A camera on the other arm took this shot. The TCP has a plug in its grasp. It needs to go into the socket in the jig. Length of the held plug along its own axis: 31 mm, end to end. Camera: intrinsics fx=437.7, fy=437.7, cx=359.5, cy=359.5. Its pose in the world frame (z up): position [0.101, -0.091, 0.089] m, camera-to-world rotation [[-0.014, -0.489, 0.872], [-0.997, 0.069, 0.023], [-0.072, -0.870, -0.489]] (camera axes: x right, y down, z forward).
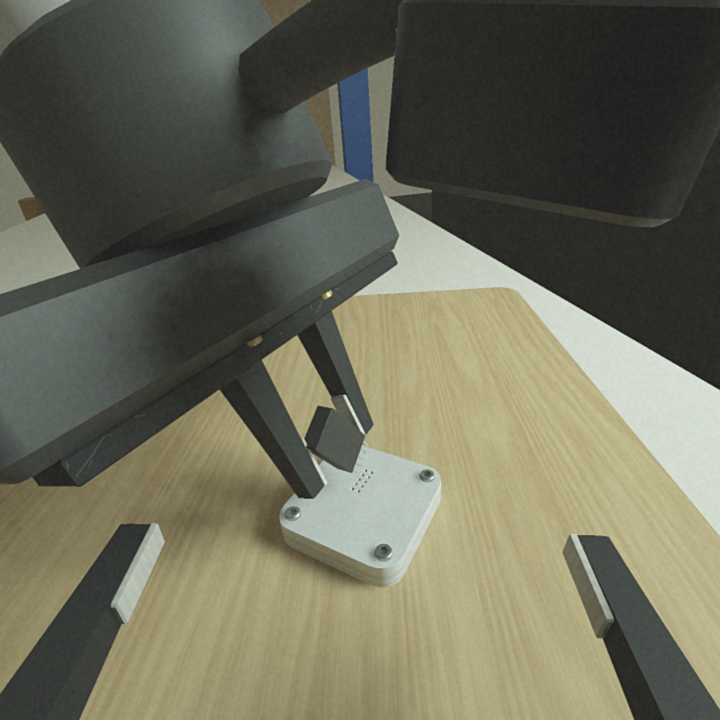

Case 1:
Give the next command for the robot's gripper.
Swing the plug's upper end 23.4° right and 26.4° away from the camera, pivoting on its tip. Then guide it straight in.

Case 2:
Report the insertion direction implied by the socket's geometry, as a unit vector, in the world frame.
[0.00, 0.00, -1.00]

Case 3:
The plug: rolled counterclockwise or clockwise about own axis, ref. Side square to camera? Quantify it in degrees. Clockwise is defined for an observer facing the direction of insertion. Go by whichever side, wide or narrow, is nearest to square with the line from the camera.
Counterclockwise, 17.9°

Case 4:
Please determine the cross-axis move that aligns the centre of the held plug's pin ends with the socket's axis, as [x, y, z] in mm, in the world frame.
[0.0, 0.0, 0.0]

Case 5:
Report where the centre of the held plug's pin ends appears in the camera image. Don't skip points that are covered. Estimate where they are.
(360, 458)

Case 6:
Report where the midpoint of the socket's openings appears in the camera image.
(362, 480)

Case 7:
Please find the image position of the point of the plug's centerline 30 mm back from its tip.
(317, 427)

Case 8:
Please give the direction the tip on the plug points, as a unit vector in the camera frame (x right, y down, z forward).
[0.43, 0.48, 0.77]

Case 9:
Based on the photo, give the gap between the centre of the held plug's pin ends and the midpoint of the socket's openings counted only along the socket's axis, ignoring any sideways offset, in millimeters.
10.9 mm

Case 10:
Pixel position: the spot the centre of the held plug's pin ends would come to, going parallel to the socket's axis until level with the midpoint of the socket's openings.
(362, 480)

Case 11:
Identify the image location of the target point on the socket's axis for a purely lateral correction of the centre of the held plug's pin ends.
(360, 458)
